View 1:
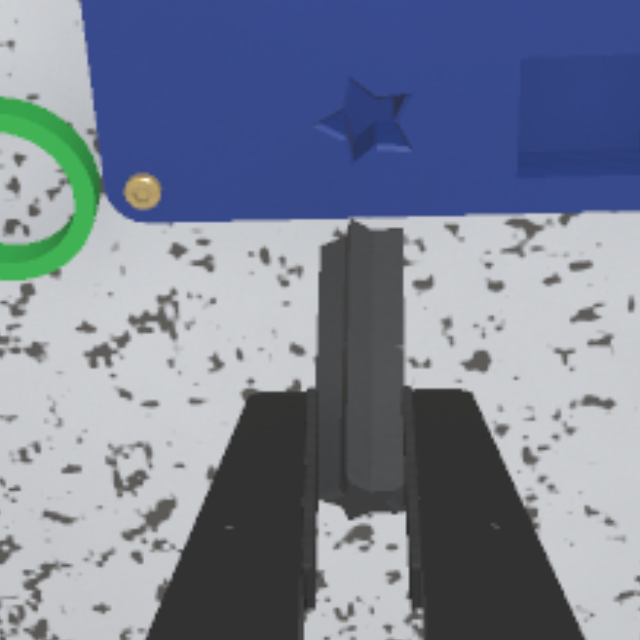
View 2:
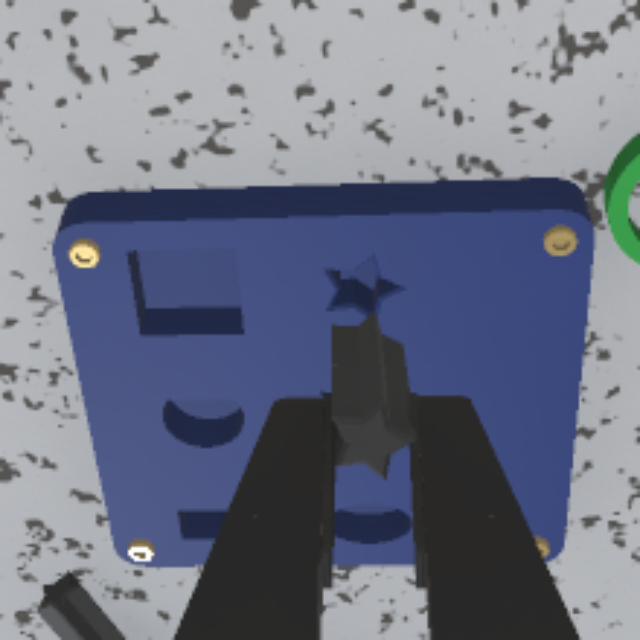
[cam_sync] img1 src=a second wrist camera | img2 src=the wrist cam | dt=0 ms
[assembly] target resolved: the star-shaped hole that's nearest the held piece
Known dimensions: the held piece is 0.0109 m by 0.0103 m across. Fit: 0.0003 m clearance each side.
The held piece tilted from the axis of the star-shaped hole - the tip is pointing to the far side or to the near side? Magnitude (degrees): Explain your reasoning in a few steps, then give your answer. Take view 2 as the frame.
Tip at [364, 343]
30 mm back along its center line: [369, 421]
If it were straight, that would be at [365, 490]
The difference has a component of 58.6 px to the near side
At about 5.61 px/mm, that's 58.6 / 5.61 = 10.4 mm
Its rear end leans asin(10.4 / 30) = 20° that way, so its tip points to the far side
Answer: far side, 20°
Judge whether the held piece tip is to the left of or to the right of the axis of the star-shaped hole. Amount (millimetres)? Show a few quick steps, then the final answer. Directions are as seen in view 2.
Tip at [364, 343], star-shaped hole at [361, 289]
Gap along the axis ≈ 21.1 mm
Pushed straight in, it lands at [363, 260]
Its miss has a component of 2.4 px right
Scale that way ≈ 6.17 px/mm
Offset = 2.4 / 6.17 = 0.4 mm
Answer: right, 0.4 mm
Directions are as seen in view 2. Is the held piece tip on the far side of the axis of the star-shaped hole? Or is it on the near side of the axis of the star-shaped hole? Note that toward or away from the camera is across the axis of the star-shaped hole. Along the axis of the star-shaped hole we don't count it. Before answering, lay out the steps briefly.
View 2: tip at [364, 343], star-shaped hole at [361, 289]
View 1: tip at [366, 241], star-shaped hole at [367, 124]
Let g be the gap along the axis, d the offset away from view 2's camera, and s the offset to the right in view 2
s ≈ 0.4 mm
In view 2 it looks 8.1 mm out along the axis: 0.6 g + 0.8 d = 8.1
In view 1 it looks 14.5 mm out along the axis: 0.45 g - 0.9 d - 0.02 s = 14.5
Solving: g = 21.0 mm, d = -5.6 mm
Answer: near side
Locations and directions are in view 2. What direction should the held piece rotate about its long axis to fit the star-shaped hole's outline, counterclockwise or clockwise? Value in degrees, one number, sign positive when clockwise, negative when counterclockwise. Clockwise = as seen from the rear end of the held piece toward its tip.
0
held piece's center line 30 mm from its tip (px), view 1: [363, 449]
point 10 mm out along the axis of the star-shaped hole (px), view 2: [361, 327]
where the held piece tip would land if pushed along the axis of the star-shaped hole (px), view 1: [364, 162]
